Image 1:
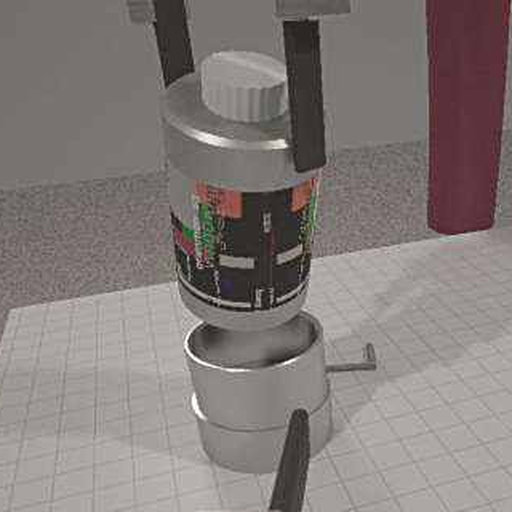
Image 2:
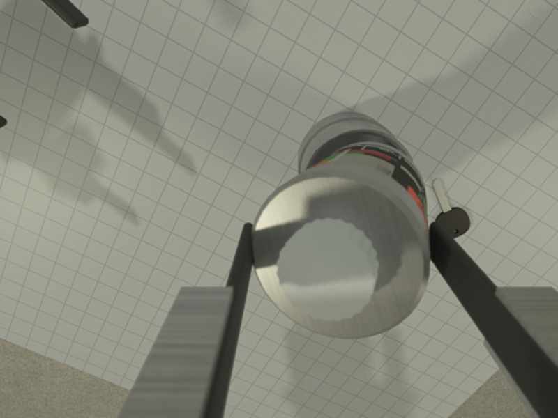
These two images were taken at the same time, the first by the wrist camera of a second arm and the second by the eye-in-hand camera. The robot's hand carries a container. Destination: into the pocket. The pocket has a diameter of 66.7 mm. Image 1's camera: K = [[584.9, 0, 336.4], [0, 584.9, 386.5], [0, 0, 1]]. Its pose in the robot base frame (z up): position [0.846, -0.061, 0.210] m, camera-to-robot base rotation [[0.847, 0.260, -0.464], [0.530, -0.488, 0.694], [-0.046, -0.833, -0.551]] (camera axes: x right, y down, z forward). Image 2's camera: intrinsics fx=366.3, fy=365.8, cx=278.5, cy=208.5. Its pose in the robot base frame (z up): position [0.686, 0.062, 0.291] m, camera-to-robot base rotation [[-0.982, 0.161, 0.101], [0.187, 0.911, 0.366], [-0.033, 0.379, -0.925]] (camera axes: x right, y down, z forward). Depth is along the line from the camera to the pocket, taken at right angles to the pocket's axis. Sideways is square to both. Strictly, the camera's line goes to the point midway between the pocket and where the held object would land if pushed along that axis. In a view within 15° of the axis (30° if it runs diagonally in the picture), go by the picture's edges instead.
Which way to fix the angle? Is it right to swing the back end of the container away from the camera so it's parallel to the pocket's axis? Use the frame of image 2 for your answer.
Yes
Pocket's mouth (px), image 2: (358, 186)
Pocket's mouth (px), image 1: (254, 334)
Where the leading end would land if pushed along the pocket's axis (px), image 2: (359, 182)
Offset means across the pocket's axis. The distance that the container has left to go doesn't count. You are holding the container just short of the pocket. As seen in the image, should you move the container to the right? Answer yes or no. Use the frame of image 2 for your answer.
No
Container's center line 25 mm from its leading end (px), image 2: (360, 208)
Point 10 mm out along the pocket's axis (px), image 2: (361, 191)
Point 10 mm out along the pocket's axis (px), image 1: (251, 317)
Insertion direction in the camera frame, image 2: [0.03, -0.38, 0.92]
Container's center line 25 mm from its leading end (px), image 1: (244, 248)
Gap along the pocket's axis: 26.8 mm
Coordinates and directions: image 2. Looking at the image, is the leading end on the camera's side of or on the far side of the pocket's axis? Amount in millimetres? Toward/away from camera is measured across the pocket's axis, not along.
2.1 mm to the camera's side
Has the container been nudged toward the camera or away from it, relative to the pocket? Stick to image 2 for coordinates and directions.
Toward it
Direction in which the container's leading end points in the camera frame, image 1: [-0.13, 0.64, 0.76]
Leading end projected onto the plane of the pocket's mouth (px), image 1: (250, 335)
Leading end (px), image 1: (244, 289)
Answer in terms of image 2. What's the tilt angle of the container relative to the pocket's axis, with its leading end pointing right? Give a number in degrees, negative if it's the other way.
13
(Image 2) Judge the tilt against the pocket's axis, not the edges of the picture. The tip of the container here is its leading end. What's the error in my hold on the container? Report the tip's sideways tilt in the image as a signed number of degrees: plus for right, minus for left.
13°
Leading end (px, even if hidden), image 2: (366, 197)
